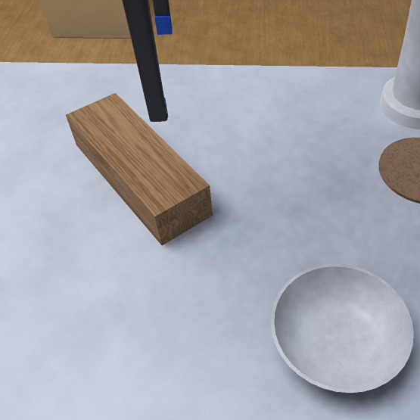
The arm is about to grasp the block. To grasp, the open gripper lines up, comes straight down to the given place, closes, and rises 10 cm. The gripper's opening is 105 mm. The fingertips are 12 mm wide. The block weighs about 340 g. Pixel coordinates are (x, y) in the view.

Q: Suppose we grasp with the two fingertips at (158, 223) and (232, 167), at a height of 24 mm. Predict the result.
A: A finger hits the block on the way in.
